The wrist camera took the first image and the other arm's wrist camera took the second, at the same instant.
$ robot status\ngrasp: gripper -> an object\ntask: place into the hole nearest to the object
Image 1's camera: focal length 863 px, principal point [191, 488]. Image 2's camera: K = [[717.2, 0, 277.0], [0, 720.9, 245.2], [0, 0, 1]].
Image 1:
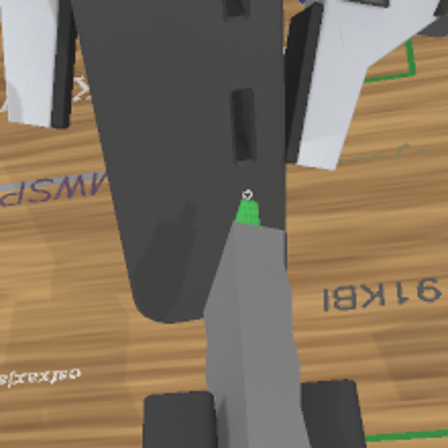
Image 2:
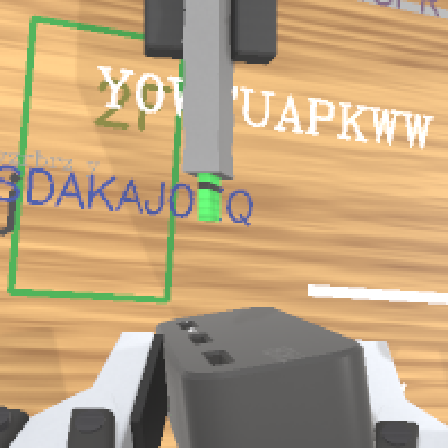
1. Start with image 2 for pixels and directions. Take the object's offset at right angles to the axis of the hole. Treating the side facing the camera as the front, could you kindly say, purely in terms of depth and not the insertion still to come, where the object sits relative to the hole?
Behind it
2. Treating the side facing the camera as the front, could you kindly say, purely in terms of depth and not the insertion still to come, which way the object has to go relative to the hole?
Toward the front
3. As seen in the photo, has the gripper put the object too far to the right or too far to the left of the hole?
It has put it too far to the right.
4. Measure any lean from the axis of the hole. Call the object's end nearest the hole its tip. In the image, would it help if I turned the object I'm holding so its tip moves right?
Yes
